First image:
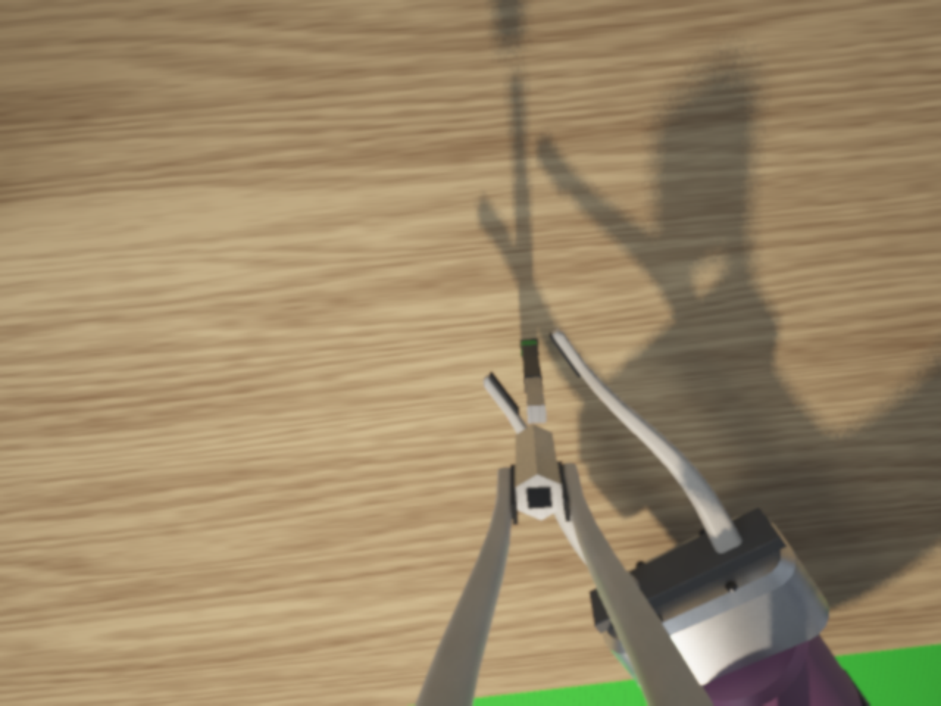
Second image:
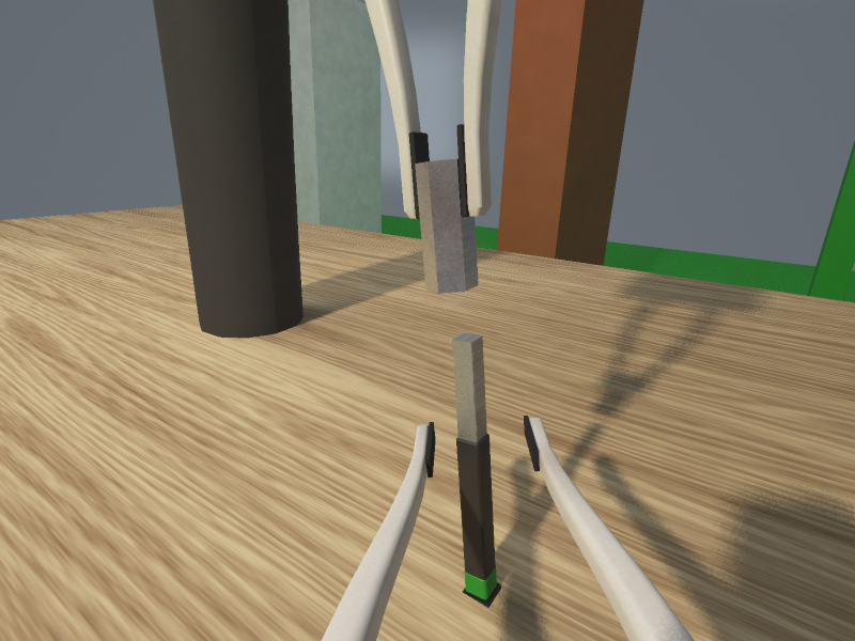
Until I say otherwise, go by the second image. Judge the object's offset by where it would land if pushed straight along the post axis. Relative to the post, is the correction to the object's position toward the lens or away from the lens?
Away from the lens

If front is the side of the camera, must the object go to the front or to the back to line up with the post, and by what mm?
To the back, 2.2 mm.

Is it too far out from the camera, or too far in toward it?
Too far in toward the camera, 2.2 mm.

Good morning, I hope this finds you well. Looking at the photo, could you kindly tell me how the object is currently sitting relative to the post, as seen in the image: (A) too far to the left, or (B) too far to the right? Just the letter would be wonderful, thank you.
A

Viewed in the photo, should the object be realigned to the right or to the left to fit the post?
Right
